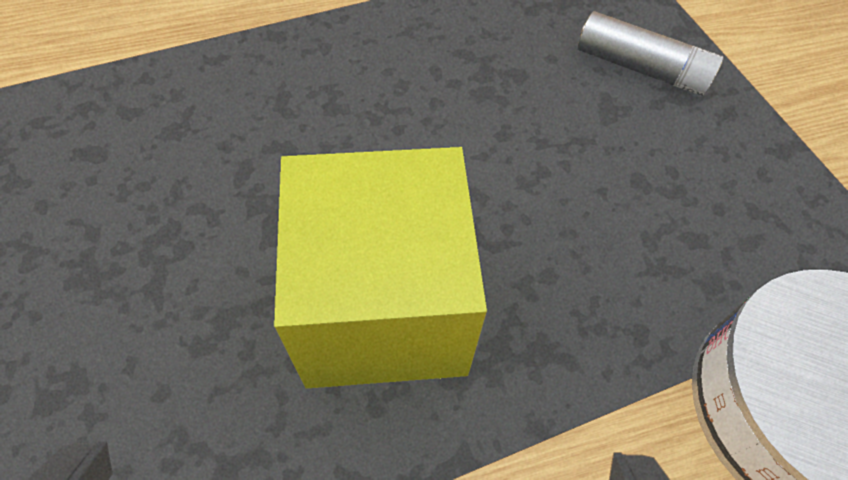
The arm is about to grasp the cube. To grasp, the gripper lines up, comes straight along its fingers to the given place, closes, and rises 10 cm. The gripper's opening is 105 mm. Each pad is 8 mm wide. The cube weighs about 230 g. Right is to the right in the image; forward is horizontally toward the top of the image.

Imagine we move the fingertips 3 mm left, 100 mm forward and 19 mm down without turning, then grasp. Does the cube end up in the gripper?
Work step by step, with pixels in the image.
Open fingertips: (209, 142) and (536, 152)
Their height above the table: 79 mm
Way in: clear.
Between the pads: nothing. They close 16 mm to the side of it.
Answer: No

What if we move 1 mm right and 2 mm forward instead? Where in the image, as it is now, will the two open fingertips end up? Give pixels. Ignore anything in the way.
(120, 447) and (615, 457)
